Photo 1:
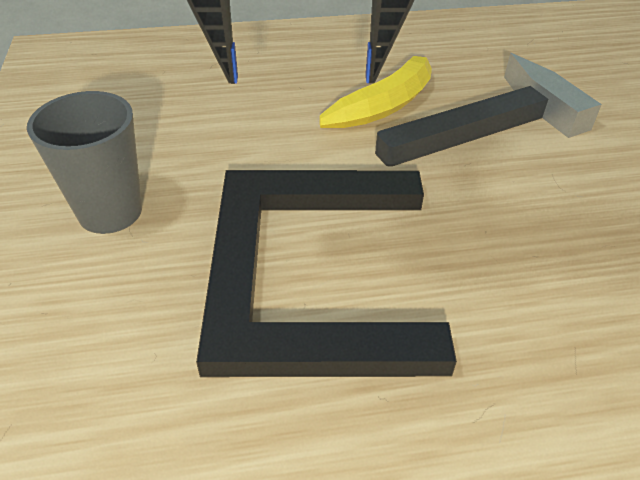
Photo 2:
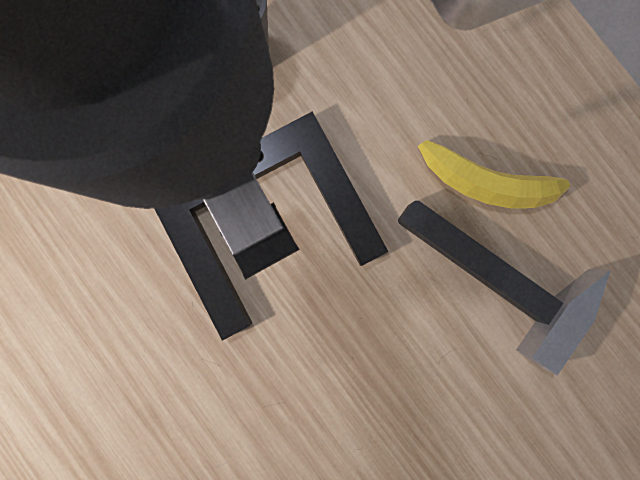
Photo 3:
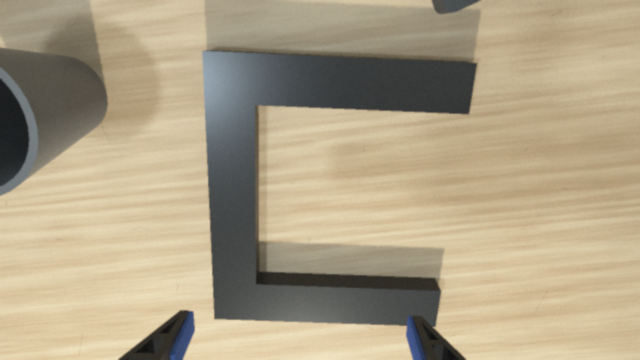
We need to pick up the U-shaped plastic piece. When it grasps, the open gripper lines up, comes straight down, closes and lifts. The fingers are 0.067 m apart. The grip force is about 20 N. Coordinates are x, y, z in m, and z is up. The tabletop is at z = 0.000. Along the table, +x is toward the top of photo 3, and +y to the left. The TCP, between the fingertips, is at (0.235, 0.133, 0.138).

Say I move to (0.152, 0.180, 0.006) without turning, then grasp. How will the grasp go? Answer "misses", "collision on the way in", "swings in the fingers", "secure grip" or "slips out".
collision on the way in
